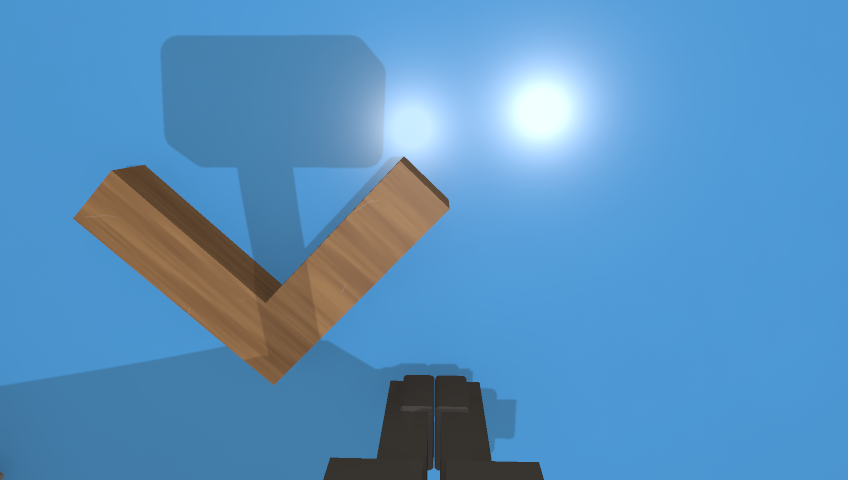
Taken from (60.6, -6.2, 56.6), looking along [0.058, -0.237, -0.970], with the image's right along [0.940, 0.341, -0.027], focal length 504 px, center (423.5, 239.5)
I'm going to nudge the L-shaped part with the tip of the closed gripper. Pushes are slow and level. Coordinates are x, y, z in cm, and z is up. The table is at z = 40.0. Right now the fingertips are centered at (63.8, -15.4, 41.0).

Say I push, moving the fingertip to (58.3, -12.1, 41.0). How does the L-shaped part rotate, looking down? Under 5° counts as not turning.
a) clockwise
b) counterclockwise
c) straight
b
